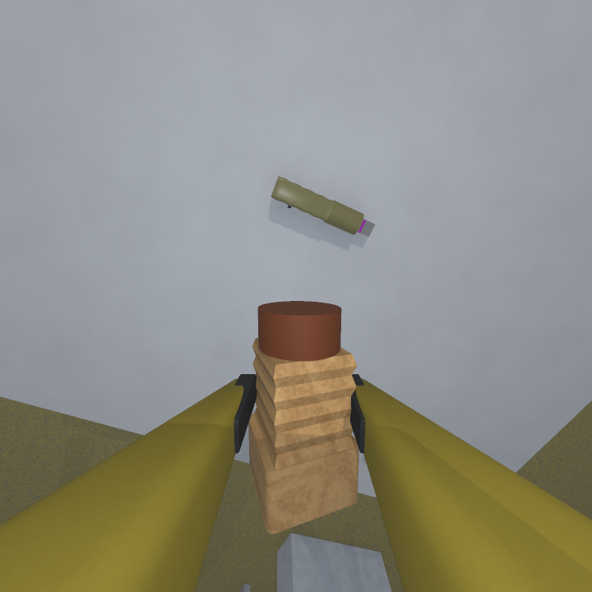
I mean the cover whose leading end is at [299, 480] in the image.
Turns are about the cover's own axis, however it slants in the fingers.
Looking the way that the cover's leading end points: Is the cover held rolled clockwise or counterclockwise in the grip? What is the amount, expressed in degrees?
counterclockwise, 21 degrees
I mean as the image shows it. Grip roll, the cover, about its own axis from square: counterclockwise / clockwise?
counterclockwise
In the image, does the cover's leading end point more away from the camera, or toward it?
away
